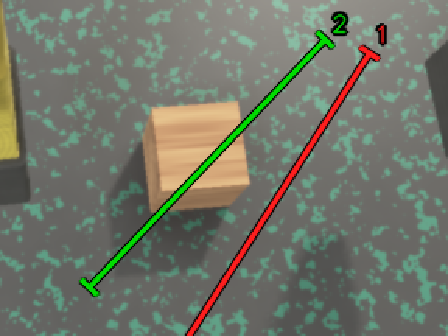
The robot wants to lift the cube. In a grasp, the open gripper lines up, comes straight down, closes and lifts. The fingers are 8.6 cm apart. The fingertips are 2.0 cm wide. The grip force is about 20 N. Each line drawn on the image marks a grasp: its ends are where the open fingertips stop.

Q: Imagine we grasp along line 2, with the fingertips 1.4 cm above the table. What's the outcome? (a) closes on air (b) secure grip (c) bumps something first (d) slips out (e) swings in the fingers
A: b
